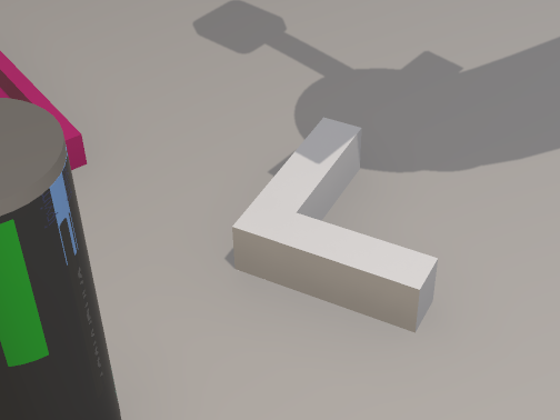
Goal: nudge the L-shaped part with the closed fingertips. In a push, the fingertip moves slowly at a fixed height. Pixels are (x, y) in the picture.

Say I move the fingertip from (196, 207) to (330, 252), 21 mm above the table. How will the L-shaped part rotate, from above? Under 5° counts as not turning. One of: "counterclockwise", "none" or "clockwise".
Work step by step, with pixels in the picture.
In the picture, it goes mostly right.
The center of mass is at (322, 225). Projected to the push's height, it's at (322, 211).
The push's line passes below the center of mass.
Pushing right, below the center of mass, turns it counterclockwise.
Answer: counterclockwise
